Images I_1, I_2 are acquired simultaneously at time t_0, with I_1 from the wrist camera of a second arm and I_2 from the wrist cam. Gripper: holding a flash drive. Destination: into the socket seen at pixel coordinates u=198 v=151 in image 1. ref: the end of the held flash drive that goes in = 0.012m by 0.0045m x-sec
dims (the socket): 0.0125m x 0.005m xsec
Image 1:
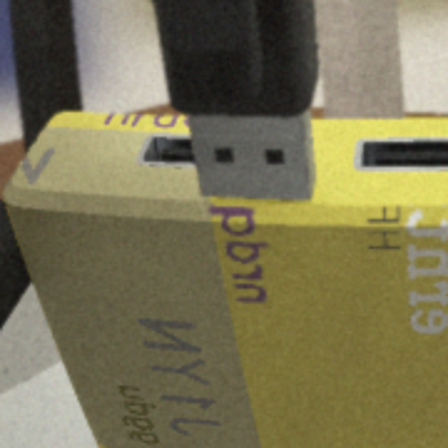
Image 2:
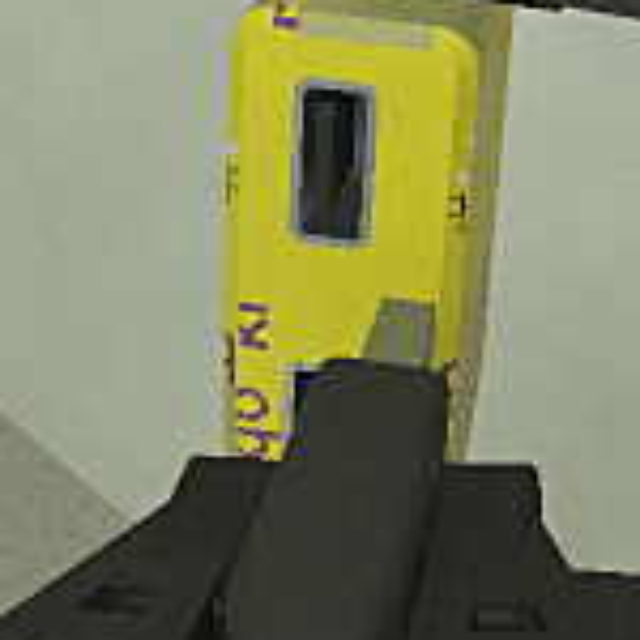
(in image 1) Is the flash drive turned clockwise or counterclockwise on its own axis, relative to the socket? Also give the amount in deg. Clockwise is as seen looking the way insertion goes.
1° clockwise

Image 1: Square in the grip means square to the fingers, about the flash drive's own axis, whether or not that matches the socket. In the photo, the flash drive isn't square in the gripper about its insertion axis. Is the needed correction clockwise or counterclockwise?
Counterclockwise

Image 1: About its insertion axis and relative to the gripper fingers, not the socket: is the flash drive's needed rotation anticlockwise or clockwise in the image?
anticlockwise

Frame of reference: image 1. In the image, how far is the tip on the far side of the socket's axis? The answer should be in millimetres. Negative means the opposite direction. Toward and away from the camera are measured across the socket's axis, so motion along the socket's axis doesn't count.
-9

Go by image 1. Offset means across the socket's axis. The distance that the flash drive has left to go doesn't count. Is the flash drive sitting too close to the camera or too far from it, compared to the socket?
Too close
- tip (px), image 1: (259, 187)
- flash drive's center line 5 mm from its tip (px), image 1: (254, 149)
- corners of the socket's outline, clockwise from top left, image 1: (153, 137), (255, 140), (247, 165), (141, 161)
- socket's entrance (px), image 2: (321, 435)
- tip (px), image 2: (404, 362)
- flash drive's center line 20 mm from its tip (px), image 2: (362, 499)
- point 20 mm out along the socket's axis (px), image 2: (273, 575)
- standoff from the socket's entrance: 0 mm
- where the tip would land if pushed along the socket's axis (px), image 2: (405, 361)
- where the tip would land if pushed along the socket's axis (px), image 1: (259, 189)
